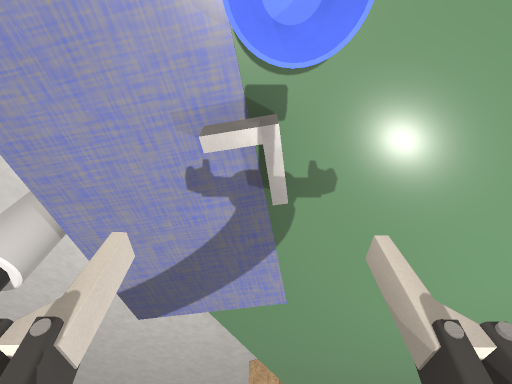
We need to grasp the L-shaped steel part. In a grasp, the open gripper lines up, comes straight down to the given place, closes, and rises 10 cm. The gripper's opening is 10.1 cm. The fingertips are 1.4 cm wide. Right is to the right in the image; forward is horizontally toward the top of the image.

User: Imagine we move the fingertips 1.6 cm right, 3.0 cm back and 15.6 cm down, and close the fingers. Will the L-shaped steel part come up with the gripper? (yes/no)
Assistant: no

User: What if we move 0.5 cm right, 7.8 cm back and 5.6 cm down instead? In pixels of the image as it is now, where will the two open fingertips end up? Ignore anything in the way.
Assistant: (195, 262) and (324, 263)

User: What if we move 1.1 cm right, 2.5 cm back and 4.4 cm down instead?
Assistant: (188, 222) and (350, 224)

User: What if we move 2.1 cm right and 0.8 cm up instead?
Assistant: (175, 259) and (428, 262)

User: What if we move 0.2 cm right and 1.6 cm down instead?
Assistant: (150, 220) and (361, 222)

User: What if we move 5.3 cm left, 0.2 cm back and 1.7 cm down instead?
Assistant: (37, 223) and (247, 225)

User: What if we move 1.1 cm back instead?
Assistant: (138, 262) and (363, 264)

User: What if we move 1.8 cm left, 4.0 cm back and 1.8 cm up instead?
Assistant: (99, 336) and (321, 337)

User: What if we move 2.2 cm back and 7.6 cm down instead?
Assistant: (182, 188) and (322, 190)
